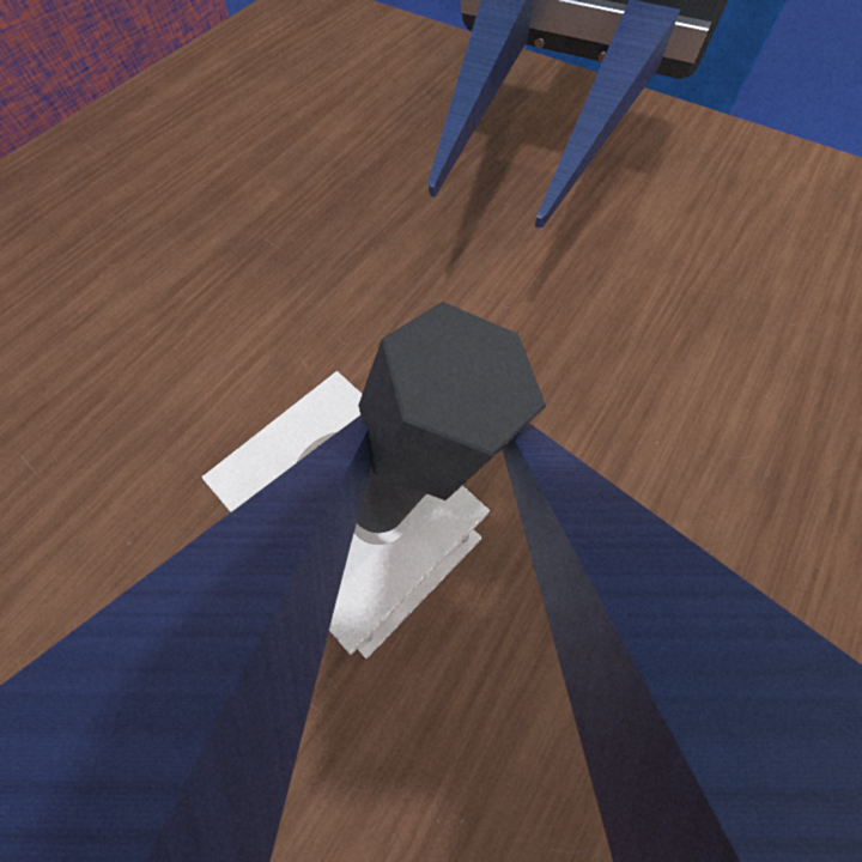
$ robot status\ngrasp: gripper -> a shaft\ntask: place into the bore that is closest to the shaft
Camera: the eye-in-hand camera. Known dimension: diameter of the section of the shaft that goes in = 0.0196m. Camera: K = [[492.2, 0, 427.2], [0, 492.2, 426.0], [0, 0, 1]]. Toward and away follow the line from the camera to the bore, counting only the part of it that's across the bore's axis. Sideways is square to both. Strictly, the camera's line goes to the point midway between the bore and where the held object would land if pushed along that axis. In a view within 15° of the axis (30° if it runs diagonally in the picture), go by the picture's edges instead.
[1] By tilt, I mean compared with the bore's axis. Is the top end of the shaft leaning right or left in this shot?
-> Right.

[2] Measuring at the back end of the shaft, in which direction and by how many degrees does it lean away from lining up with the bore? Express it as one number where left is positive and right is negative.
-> -17°

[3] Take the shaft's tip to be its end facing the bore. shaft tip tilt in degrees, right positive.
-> -17
